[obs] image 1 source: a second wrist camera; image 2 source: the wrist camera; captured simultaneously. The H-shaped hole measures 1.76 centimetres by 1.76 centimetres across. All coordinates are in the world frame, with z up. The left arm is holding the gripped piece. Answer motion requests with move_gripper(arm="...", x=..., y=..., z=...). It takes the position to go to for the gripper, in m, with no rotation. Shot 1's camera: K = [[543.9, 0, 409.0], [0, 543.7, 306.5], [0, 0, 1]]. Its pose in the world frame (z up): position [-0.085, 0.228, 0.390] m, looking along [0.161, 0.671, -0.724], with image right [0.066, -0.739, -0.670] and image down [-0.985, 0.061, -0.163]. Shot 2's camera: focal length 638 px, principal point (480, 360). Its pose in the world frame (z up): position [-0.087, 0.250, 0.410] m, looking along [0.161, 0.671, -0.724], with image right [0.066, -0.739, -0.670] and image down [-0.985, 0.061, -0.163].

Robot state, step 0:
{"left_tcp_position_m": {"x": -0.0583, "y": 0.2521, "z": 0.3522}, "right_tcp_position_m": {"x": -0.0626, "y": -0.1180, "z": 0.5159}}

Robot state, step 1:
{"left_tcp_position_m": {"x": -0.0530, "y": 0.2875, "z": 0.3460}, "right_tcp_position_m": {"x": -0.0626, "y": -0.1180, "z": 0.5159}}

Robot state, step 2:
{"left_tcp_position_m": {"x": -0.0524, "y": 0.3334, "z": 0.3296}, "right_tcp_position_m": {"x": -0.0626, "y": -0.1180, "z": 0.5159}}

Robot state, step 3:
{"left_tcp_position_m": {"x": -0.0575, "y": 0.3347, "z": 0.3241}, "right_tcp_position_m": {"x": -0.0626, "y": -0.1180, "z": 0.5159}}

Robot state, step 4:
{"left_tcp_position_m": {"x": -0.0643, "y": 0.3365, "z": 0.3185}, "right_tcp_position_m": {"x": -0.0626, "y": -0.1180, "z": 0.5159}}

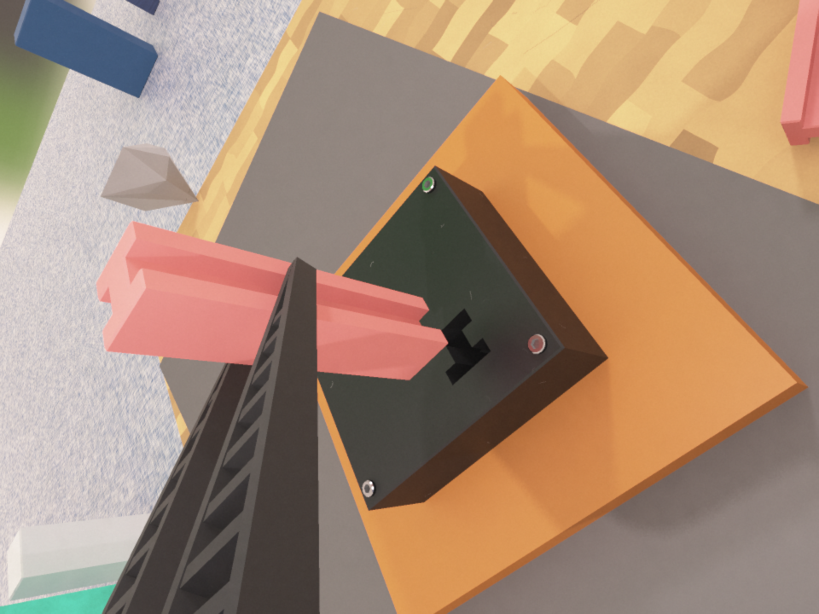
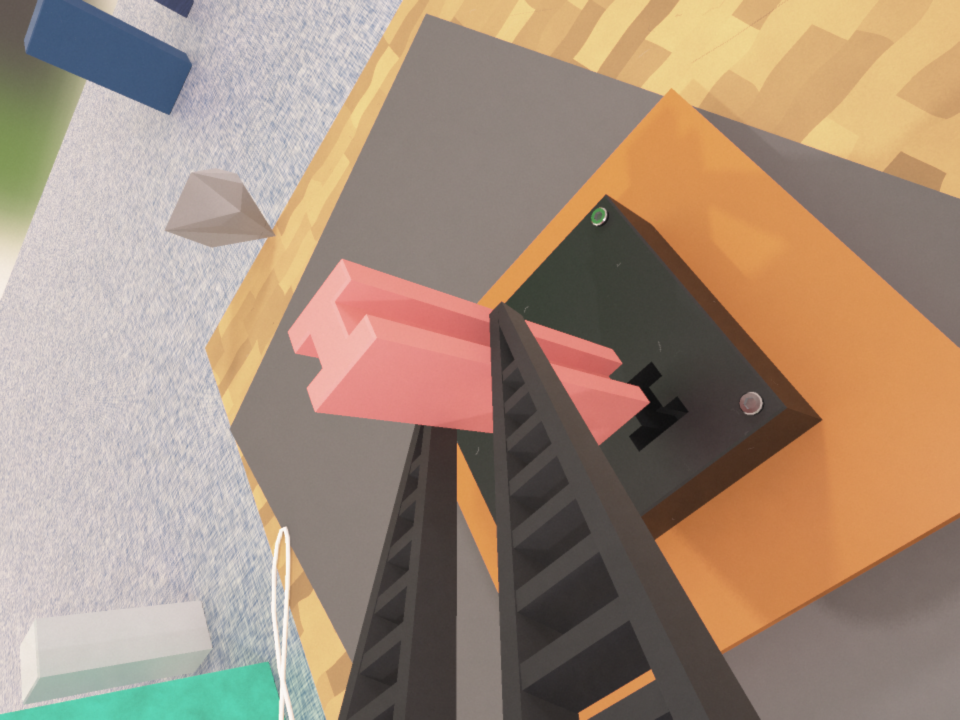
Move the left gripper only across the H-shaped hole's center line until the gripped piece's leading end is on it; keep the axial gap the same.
move_gripper(arm="left", x=-0.0643, y=0.3365, z=0.3185)
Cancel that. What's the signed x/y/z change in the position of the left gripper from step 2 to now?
{"x": -0.0119, "y": 0.0031, "z": -0.0111}
